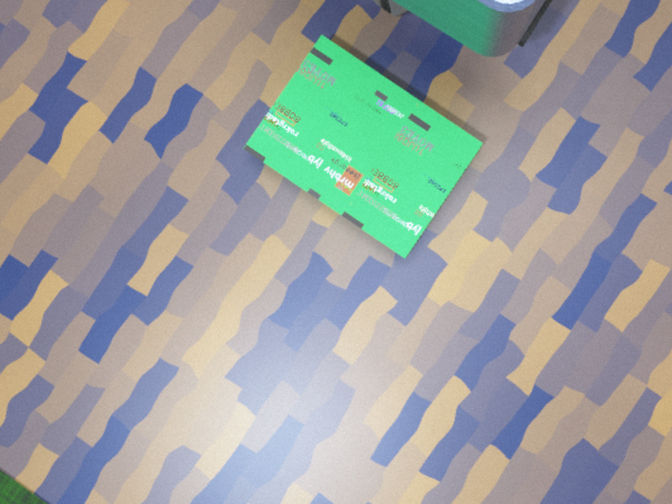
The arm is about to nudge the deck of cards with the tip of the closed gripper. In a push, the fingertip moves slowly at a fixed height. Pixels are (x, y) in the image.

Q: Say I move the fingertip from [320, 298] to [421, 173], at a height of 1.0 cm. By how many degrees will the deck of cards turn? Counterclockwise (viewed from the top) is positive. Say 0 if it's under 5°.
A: 34
